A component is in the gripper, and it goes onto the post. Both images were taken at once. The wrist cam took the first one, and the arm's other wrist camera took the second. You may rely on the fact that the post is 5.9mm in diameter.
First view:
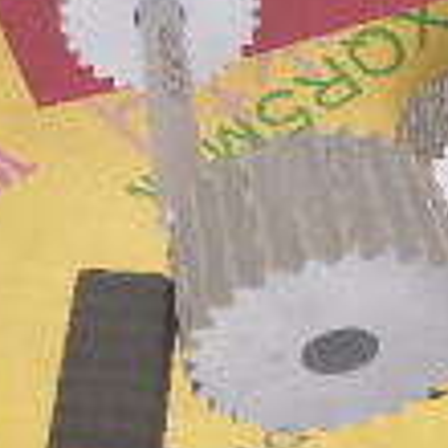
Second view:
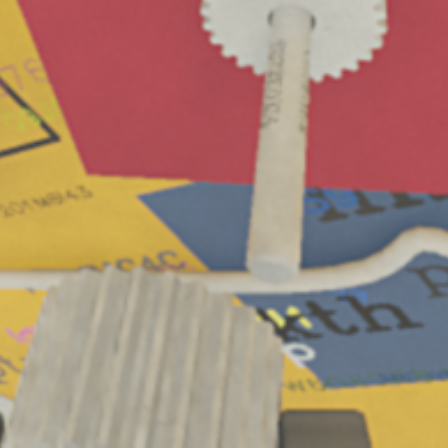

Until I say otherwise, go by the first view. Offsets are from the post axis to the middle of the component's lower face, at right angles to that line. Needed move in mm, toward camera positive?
-4 mm
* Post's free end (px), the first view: (186, 224)
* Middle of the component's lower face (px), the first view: (305, 226)
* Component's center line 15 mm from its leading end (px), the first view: (336, 340)
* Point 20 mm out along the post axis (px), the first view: (207, 372)
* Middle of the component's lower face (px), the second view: (160, 332)
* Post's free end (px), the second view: (272, 273)
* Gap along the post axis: 7 mm
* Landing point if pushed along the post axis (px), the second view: (170, 274)
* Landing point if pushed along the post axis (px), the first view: (293, 181)
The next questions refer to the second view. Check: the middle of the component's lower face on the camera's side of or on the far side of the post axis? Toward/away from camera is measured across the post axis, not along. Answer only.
Far side
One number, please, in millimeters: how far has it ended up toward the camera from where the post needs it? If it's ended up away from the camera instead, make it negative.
-5 mm
